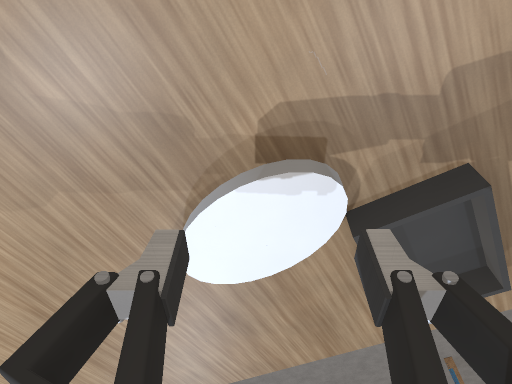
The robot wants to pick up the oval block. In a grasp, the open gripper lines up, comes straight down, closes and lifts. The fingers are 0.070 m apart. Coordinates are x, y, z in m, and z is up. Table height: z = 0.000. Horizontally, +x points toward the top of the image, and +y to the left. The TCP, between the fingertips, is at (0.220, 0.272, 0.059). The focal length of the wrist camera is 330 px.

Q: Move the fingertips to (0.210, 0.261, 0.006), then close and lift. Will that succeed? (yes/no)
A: no
